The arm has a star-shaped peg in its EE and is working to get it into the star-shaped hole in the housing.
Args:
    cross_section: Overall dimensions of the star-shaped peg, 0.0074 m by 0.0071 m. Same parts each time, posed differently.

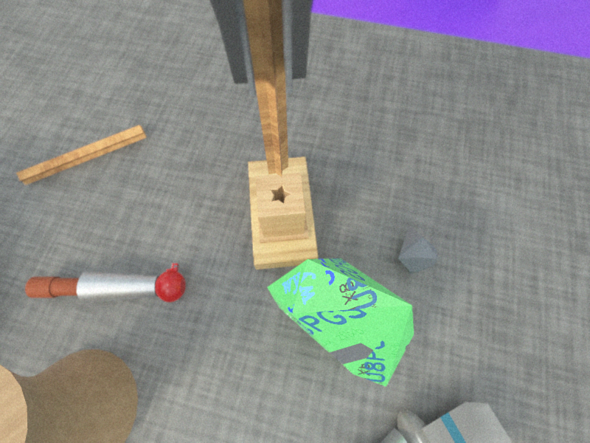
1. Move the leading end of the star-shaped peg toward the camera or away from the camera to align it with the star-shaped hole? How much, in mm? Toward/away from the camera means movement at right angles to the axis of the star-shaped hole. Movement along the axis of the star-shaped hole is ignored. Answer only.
0 mm
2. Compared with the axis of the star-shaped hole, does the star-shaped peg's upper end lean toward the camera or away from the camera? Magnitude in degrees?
0°
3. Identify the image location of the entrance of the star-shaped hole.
(279, 194)
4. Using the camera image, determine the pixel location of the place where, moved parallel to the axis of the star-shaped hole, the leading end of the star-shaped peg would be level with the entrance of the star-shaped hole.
(279, 194)

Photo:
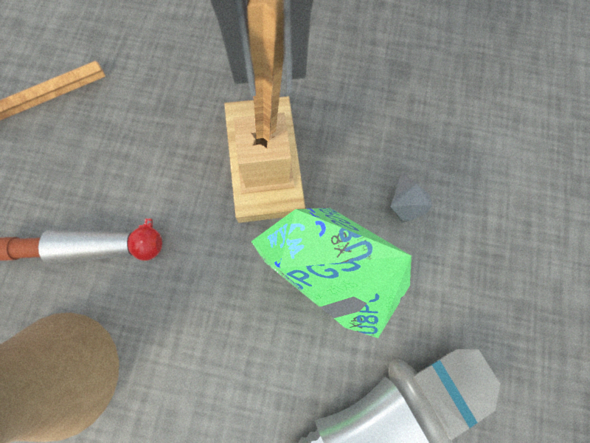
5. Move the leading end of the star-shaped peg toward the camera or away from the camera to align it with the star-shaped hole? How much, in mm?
toward, 1 mm
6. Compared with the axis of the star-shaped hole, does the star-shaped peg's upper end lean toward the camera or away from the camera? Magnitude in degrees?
toward, 10°
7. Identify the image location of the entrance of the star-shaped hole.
(261, 137)
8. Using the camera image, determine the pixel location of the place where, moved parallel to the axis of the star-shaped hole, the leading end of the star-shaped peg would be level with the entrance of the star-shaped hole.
(264, 134)

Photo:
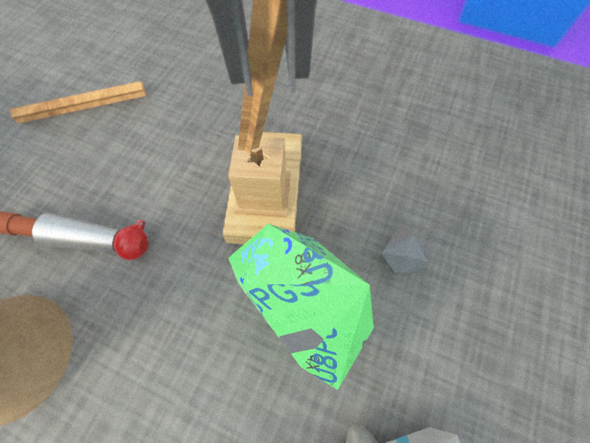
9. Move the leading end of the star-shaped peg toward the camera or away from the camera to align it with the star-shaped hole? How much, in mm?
toward, 1 mm
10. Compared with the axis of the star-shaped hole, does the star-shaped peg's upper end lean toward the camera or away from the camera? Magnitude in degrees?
toward, 16°
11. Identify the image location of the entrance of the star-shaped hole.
(257, 156)
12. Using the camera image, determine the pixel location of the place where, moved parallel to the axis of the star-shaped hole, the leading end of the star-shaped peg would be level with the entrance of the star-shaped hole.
(249, 155)

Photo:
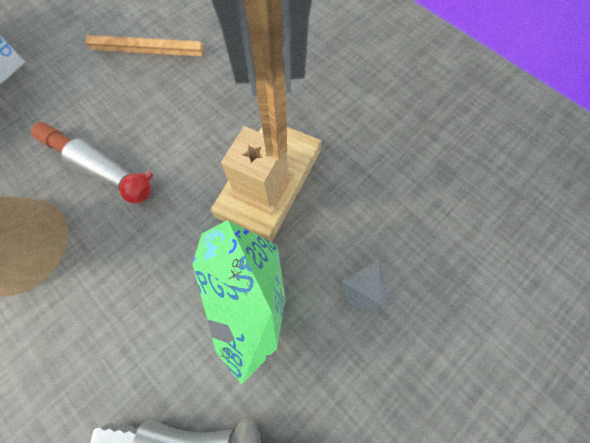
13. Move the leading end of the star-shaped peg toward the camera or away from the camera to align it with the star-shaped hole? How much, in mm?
away, 6 mm
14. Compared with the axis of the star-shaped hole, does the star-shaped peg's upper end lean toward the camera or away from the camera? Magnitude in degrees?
toward, 7°
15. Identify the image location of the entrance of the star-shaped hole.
(253, 153)
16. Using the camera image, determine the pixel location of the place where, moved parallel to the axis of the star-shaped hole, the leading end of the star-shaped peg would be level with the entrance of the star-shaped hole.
(277, 163)

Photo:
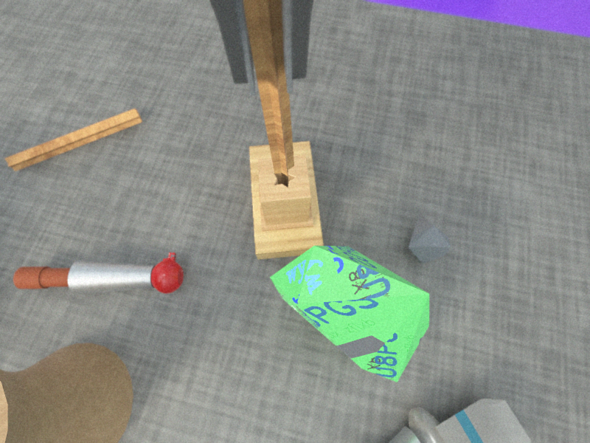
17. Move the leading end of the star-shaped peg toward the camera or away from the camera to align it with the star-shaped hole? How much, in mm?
away, 2 mm
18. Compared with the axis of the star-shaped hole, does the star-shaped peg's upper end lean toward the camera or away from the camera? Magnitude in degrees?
0°
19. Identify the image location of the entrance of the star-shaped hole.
(283, 177)
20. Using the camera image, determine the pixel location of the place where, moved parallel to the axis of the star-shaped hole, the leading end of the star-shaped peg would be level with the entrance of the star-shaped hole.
(284, 181)

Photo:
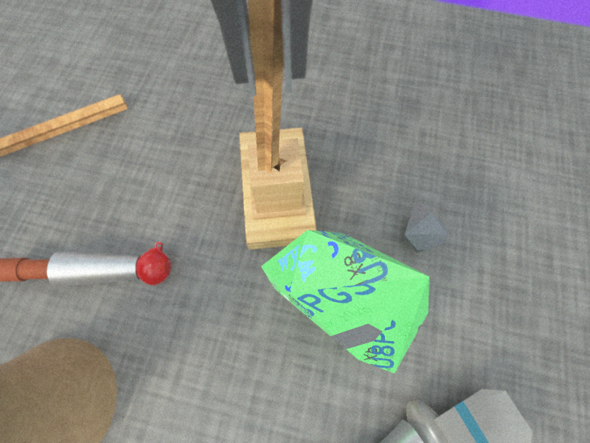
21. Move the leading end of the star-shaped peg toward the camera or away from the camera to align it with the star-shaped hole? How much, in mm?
away, 3 mm
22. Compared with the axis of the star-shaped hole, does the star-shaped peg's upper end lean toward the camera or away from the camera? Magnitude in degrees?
toward, 1°
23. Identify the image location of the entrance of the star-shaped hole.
(275, 161)
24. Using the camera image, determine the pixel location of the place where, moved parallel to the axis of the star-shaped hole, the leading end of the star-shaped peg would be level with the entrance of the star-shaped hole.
(267, 170)

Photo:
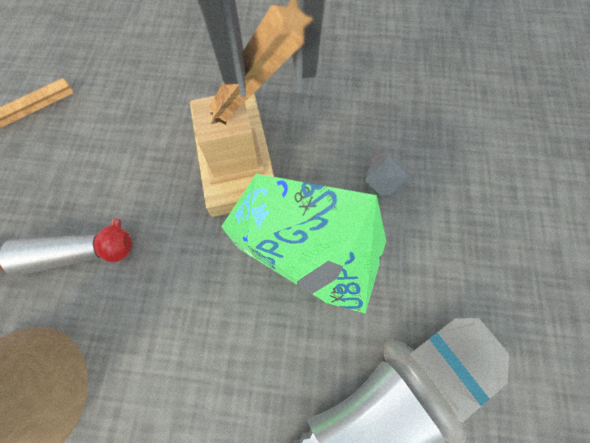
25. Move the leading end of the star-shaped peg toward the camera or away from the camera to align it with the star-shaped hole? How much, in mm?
0 mm
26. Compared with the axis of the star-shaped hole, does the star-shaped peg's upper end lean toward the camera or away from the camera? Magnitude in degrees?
toward, 31°
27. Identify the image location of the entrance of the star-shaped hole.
(220, 115)
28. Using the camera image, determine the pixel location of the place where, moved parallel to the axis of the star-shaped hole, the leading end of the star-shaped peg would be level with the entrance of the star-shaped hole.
(220, 115)

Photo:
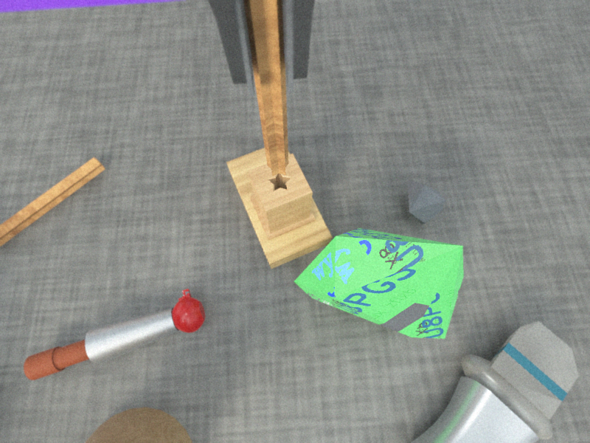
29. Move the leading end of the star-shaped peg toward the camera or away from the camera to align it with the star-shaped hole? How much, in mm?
0 mm
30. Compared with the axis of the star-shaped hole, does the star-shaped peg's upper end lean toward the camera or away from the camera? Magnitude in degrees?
away, 1°
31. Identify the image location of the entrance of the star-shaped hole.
(279, 181)
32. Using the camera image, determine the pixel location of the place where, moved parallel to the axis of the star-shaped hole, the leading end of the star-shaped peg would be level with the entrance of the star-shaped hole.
(279, 181)
